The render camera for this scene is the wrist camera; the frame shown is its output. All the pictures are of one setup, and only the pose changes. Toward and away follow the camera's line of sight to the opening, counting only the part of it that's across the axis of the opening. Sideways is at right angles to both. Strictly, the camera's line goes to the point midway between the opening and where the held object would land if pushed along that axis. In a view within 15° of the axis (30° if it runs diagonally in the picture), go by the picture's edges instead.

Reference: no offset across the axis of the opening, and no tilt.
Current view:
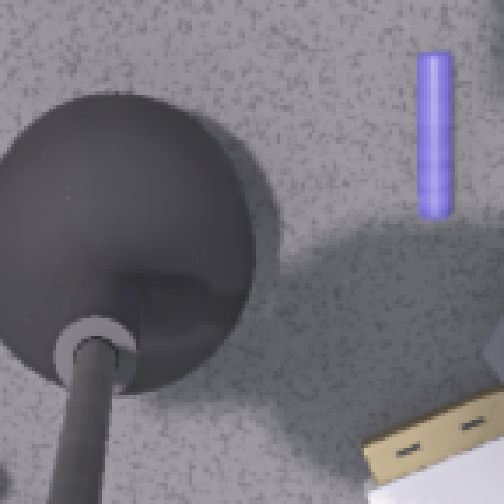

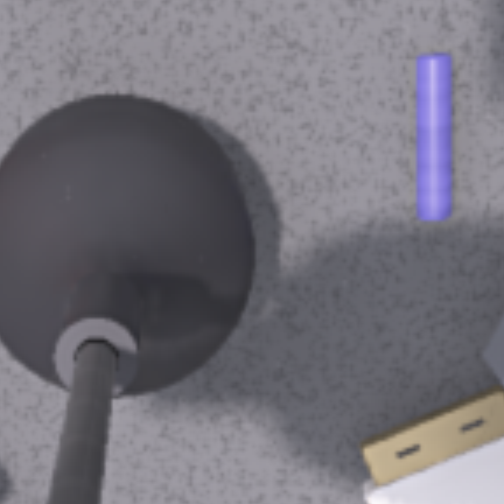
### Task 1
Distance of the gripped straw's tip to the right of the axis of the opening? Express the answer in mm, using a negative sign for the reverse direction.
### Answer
0.0

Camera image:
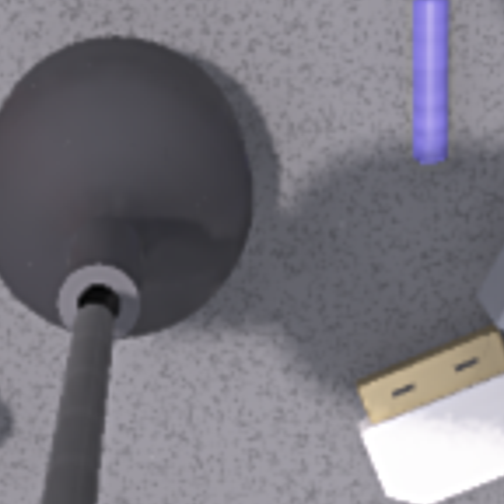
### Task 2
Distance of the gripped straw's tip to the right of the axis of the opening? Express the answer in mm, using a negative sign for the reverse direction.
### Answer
-0.3

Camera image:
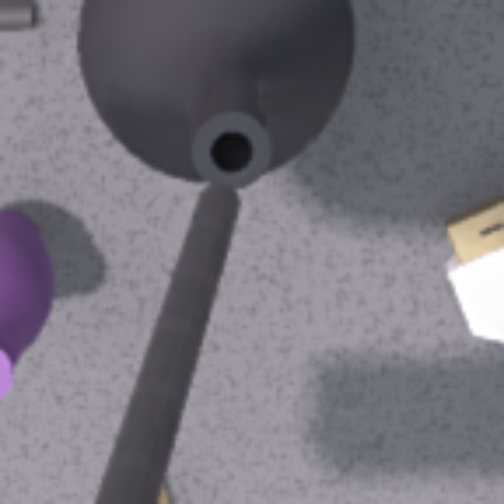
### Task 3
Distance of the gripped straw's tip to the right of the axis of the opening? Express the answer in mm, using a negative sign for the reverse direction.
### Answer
-2.8

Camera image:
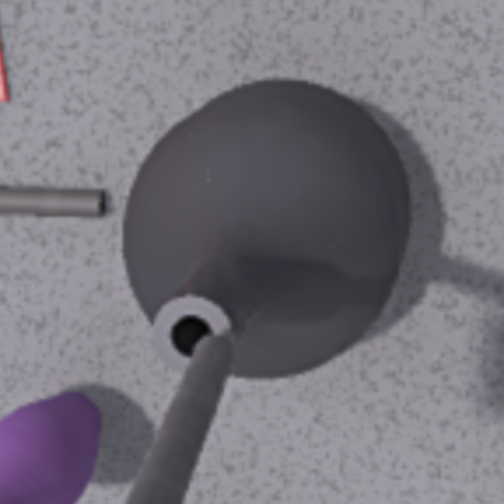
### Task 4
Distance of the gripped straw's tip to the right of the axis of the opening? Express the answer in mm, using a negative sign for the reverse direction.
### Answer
+5.0

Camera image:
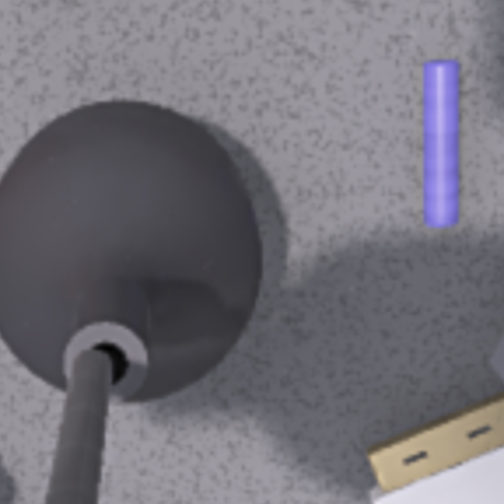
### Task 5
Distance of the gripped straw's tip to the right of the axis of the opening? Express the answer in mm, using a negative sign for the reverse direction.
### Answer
-1.9

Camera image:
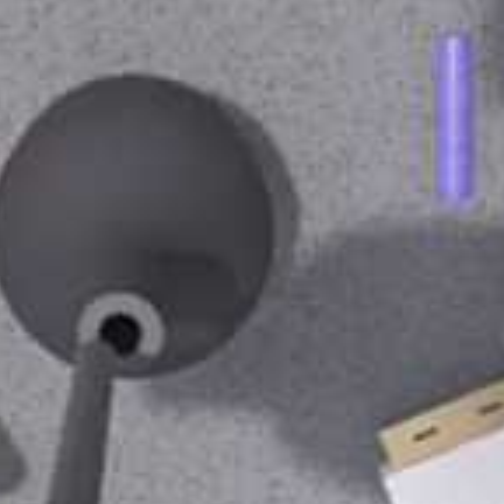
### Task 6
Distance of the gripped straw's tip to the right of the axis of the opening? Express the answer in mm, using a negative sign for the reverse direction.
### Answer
-3.0

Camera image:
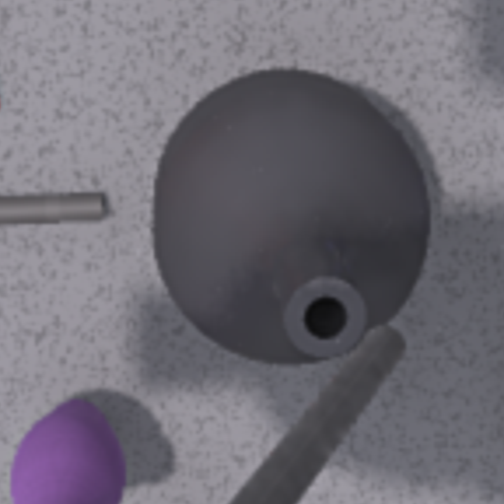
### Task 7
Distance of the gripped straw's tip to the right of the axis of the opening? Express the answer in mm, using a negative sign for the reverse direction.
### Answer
+6.3
